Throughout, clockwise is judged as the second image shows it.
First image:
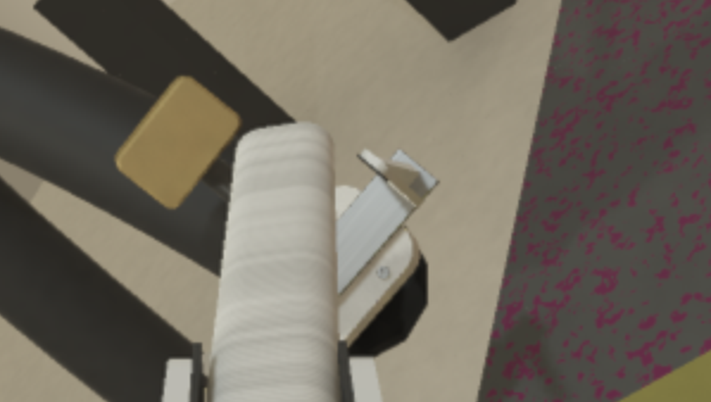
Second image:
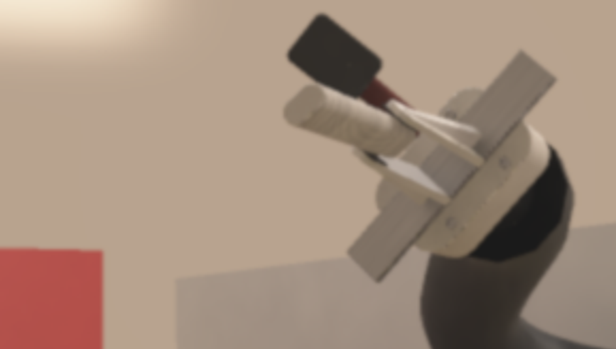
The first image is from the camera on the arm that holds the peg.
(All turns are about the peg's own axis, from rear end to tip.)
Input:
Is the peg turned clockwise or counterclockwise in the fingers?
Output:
Clockwise
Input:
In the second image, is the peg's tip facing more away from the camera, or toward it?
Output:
Toward
